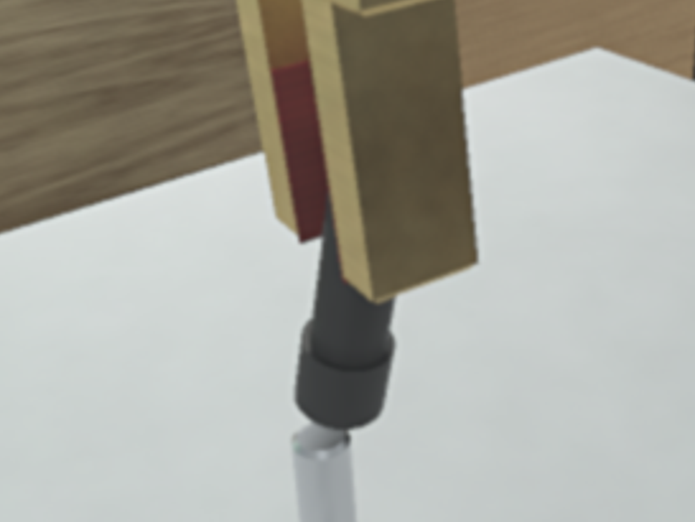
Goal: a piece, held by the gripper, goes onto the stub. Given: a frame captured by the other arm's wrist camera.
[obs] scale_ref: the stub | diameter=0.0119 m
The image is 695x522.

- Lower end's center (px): (339, 398)
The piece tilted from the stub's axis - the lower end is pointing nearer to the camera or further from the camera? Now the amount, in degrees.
7.5° further
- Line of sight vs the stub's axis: 51.4°
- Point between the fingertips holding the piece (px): (371, 246)
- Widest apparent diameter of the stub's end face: 49 px
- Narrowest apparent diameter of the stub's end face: 31 px
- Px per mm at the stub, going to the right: 5.1
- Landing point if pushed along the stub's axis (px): (341, 422)
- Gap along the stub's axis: 6.0 mm
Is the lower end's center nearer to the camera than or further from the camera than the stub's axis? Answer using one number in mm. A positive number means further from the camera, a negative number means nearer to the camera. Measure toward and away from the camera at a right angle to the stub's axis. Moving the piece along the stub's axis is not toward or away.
+3.3
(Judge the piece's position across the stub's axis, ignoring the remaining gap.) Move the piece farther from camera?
No
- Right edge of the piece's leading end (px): (384, 399)
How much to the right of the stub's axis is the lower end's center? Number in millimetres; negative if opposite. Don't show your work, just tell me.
+4.2
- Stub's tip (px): (320, 435)
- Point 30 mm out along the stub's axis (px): (309, 305)
